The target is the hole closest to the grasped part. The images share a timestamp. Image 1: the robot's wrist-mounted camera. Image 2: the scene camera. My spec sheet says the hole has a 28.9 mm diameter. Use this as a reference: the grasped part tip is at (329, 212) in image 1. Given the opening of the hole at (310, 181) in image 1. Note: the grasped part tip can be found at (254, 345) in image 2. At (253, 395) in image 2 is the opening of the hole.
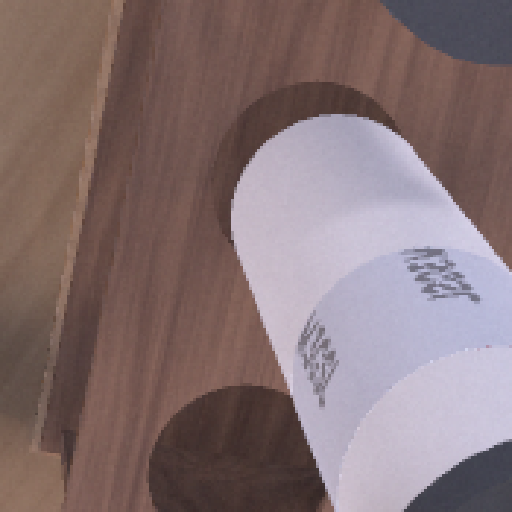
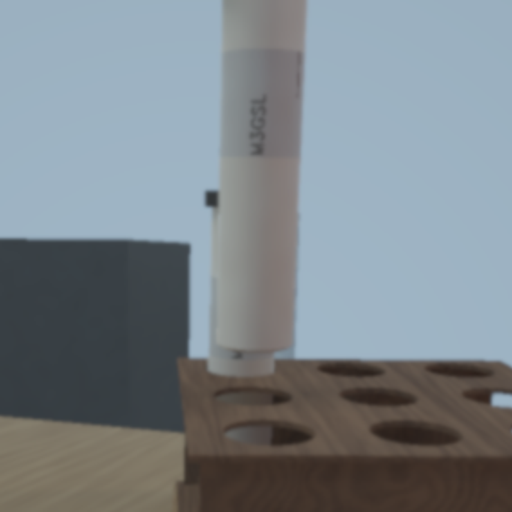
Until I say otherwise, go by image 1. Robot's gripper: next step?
It's lined up and straight, so slide it straight in.
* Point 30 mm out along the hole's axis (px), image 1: (345, 235)
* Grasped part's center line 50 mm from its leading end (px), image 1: (396, 328)
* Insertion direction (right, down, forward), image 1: [-0.01, -0.42, 0.91]
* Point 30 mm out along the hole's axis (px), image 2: (256, 313)
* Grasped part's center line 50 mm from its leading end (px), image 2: (258, 201)
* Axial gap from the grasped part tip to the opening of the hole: 0.019 m
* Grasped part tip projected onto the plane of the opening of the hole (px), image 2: (252, 395)
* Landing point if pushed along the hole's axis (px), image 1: (309, 180)
